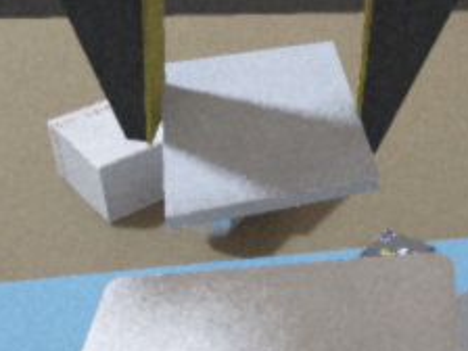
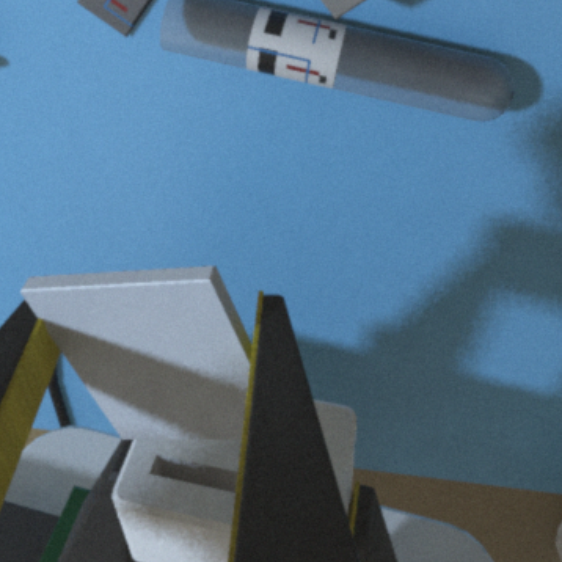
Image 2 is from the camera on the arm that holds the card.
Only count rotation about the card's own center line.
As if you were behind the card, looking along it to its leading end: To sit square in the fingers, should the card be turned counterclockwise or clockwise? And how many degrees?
counterclockwise, 7°
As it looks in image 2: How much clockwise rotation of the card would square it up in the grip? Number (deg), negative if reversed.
-7
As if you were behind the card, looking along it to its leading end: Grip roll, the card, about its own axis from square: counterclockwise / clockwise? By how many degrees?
clockwise, 7°
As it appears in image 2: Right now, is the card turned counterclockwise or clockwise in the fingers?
clockwise
